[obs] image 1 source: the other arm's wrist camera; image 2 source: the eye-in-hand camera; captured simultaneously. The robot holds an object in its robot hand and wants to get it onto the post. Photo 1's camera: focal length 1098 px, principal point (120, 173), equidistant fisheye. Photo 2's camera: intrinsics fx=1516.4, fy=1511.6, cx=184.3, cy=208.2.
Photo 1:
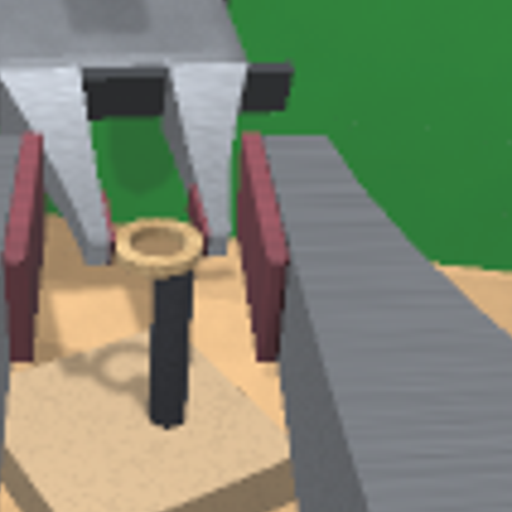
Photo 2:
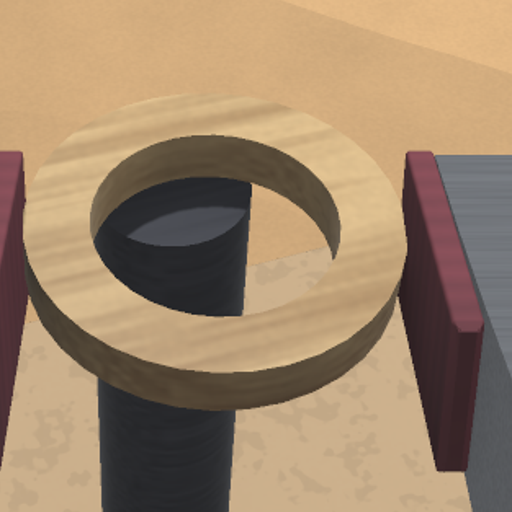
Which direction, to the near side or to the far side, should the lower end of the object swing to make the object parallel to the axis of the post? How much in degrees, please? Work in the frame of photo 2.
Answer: Far side, 0.1 degrees

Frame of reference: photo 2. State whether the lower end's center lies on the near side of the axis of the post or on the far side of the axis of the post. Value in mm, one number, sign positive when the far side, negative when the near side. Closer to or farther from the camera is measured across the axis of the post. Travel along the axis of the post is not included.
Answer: -9.2
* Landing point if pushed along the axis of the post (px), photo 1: (157, 257)
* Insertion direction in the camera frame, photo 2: [-0.02, 0.69, 0.72]
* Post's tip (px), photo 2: (171, 187)
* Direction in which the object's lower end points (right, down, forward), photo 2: [-0.04, 0.69, 0.72]
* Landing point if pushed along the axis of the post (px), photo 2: (211, 276)
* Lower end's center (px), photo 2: (212, 262)
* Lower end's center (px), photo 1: (157, 253)
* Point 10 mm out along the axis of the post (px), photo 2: (172, 91)

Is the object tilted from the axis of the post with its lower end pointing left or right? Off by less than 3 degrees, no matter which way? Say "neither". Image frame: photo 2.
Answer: neither
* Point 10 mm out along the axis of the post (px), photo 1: (174, 244)
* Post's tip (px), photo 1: (173, 273)
